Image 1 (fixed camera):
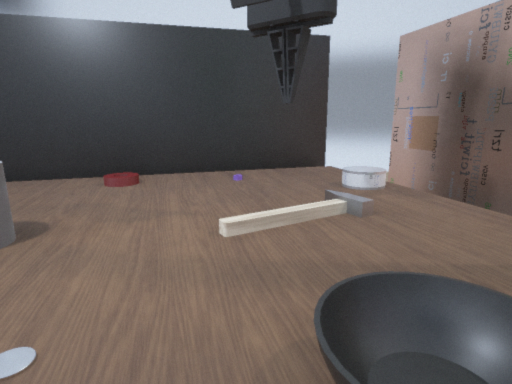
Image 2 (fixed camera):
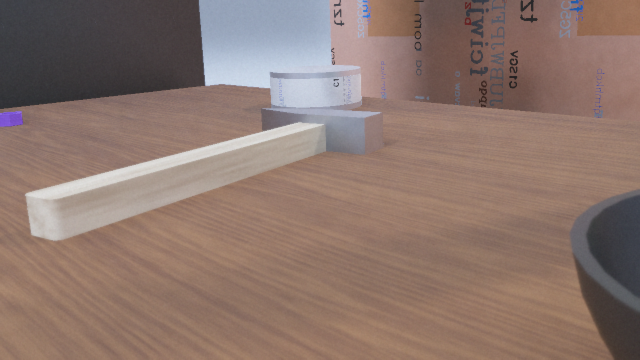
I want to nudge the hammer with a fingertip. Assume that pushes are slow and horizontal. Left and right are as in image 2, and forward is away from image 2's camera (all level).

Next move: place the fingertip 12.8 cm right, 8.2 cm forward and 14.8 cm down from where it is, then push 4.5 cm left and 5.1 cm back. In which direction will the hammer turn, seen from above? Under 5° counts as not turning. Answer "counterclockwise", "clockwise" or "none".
clockwise
